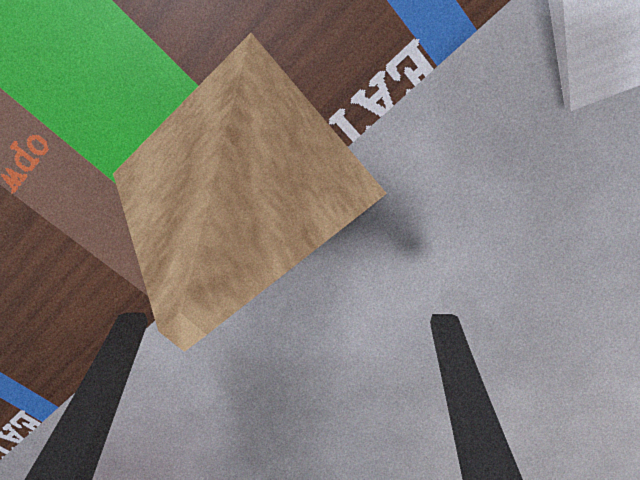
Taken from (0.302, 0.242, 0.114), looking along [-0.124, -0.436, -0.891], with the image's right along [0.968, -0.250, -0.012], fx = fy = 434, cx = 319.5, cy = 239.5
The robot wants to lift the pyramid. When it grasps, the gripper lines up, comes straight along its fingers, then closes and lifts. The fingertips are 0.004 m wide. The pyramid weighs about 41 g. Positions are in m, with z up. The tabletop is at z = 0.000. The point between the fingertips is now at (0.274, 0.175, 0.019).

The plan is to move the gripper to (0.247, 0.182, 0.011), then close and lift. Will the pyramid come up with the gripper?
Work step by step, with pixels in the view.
Open fingertips: (60, 300) and (325, 301)
Their height above the table: 0.011 m
Way in: clear.
The fingers overlap it by 0.002 m from their tips.
They only catch its edge, so the first finger pushes it aside.
Answer: No
